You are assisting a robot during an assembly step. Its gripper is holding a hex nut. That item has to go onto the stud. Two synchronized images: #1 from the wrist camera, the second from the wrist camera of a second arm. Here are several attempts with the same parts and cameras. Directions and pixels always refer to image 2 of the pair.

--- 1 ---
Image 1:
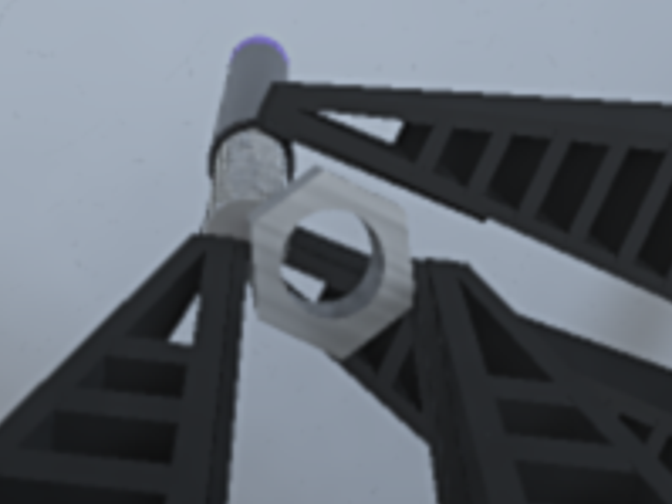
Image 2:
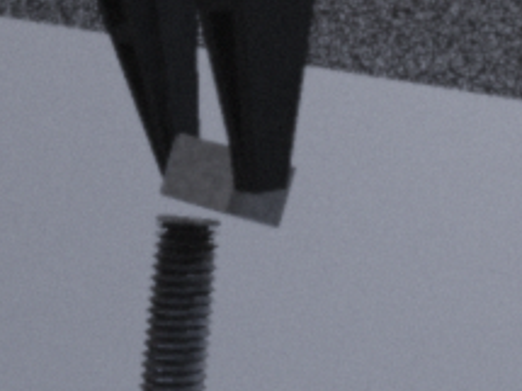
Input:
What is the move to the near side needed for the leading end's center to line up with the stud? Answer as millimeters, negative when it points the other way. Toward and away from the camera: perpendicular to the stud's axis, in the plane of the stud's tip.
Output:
-7.6

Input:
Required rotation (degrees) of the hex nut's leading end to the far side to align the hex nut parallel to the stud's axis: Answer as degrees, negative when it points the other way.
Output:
+1
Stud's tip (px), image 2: [188, 217]
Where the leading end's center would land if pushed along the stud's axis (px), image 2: [215, 222]
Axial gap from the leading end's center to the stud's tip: 1.6 mm

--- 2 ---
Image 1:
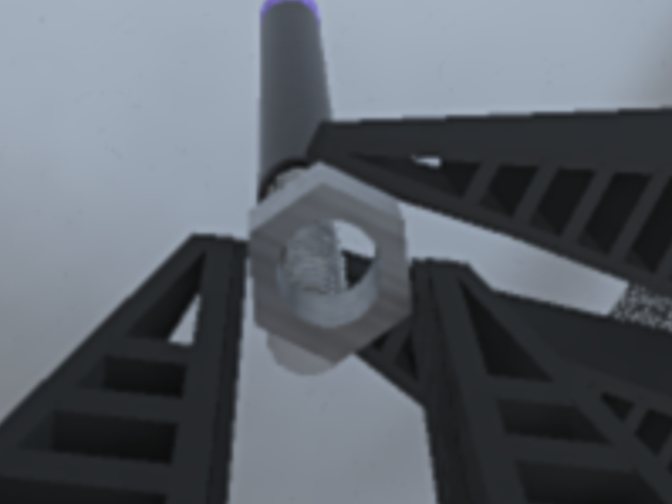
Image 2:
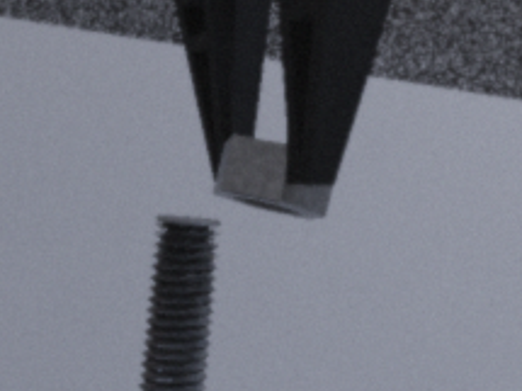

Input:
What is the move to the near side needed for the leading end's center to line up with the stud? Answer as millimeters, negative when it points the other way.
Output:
+5.4

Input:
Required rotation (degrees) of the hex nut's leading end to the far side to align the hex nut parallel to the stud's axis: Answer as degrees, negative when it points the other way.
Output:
+6
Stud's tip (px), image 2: [188, 217]
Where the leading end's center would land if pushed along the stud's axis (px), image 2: [265, 223]
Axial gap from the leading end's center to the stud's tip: 2.7 mm

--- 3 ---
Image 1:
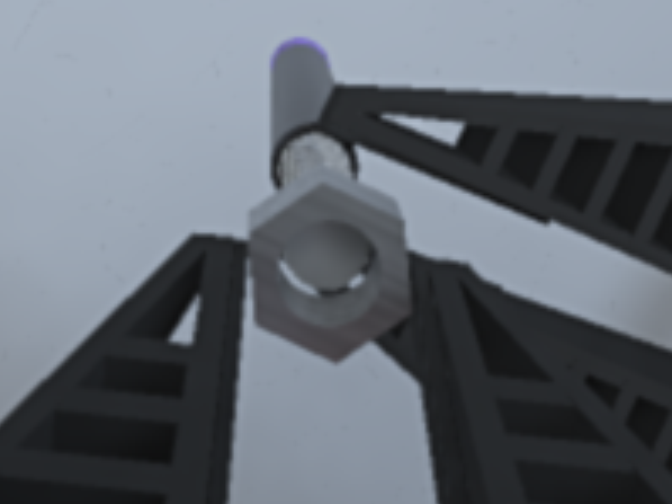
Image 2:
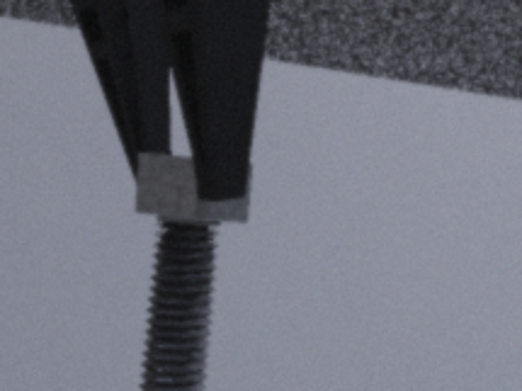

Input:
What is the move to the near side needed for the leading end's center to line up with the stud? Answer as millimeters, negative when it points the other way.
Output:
0.0

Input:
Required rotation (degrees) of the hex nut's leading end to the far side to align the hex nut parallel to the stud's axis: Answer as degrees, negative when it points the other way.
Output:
0
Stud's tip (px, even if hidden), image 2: [188, 217]
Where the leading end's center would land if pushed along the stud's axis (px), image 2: [188, 217]
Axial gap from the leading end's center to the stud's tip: 0.1 mm

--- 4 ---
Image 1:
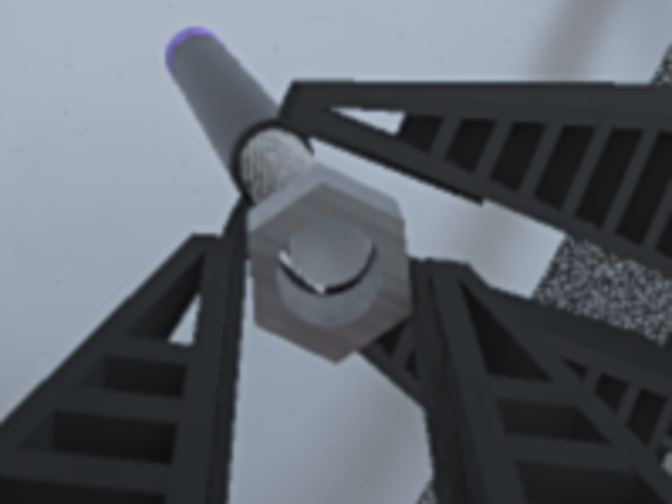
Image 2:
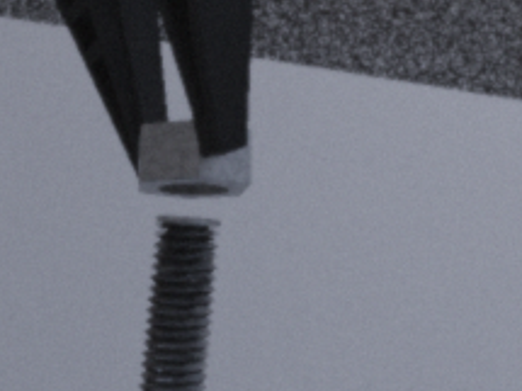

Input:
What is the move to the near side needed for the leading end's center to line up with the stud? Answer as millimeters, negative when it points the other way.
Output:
+2.1

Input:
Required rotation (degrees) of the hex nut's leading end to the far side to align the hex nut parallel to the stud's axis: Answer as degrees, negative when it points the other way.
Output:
+10
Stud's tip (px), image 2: [188, 217]
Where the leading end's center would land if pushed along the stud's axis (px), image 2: [189, 217]
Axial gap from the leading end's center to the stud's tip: 4.2 mm

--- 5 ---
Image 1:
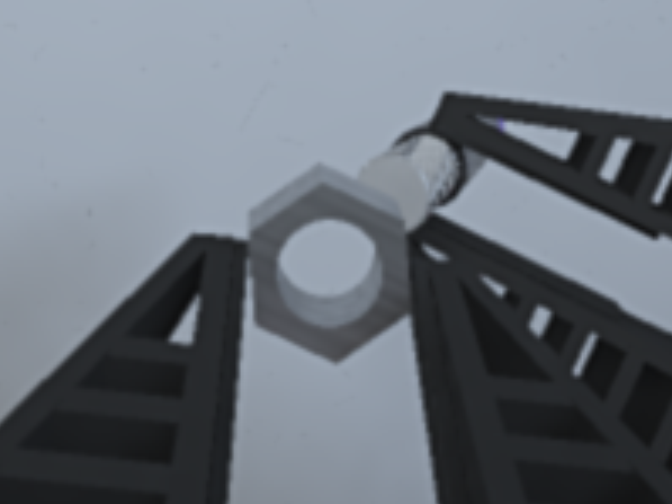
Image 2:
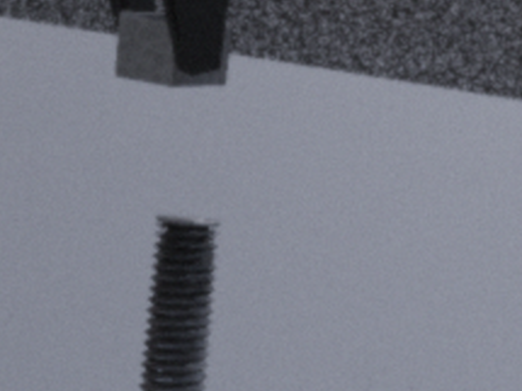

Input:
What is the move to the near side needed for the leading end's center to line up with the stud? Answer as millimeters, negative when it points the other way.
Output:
+1.8

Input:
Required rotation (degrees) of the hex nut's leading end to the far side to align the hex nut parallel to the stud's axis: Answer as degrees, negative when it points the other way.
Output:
-17
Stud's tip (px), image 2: [188, 217]
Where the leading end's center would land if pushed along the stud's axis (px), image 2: [156, 214]
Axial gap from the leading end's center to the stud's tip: 20.6 mm
